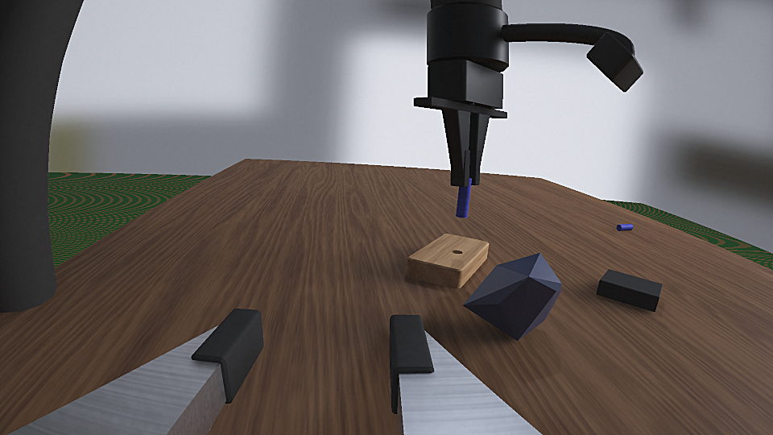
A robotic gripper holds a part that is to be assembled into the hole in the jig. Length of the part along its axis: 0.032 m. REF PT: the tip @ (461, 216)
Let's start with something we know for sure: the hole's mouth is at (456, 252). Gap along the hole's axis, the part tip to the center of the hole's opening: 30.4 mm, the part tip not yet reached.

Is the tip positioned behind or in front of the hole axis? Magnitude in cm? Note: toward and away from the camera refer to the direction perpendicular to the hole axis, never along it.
Unclear from this view: somewhere between 0.20 cm in front and 1.00 cm behind. A closer look or another angle would help.
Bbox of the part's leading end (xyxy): [455, 215, 467, 218]
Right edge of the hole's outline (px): (462, 252)
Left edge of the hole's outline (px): (451, 251)
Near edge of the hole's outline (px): (456, 253)
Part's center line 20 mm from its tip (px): (464, 192)
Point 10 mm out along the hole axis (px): (458, 240)
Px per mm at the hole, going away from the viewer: 0.4
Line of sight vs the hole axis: 73°
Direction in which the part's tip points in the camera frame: [-0.08, 0.97, 0.24]
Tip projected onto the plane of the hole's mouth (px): (456, 252)
